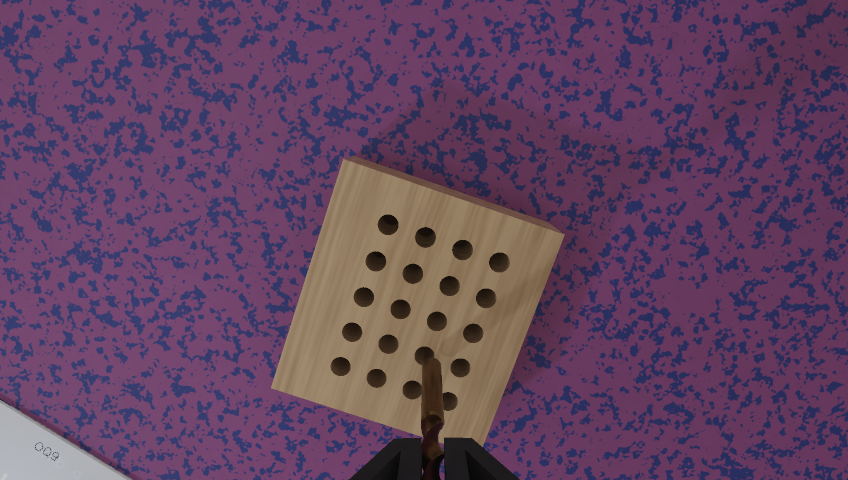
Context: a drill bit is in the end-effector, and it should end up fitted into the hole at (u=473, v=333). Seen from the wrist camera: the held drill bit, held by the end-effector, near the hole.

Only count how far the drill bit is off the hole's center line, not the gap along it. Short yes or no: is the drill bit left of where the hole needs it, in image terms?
Yes
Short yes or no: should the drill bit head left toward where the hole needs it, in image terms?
No
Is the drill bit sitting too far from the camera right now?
Yes
